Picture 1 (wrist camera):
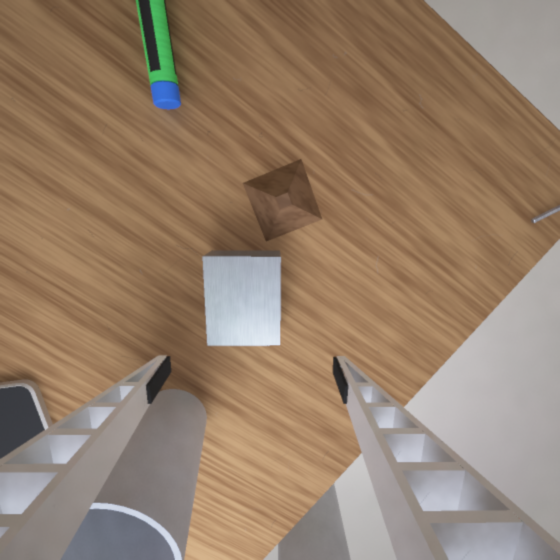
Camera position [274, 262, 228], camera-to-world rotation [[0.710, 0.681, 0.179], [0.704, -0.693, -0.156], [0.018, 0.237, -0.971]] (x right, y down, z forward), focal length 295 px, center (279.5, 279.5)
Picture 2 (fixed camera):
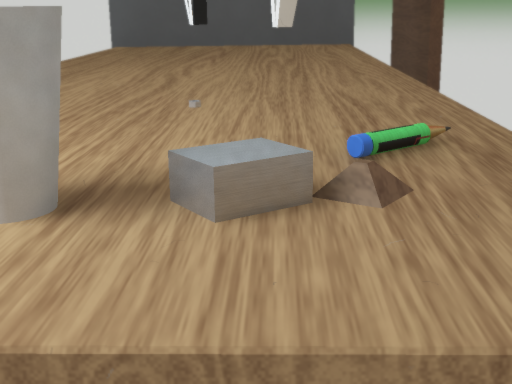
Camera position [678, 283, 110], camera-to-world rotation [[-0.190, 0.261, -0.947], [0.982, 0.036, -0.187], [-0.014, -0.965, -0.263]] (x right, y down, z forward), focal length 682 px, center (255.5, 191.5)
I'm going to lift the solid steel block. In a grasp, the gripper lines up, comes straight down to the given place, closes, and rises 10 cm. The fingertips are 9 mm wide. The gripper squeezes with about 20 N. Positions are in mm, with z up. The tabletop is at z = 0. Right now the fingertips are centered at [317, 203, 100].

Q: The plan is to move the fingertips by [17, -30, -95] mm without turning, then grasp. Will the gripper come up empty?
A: Yes.

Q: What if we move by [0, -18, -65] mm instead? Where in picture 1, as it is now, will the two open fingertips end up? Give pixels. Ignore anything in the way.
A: [185, 332] and [295, 333]

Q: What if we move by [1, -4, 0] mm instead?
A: [167, 371] and [327, 371]
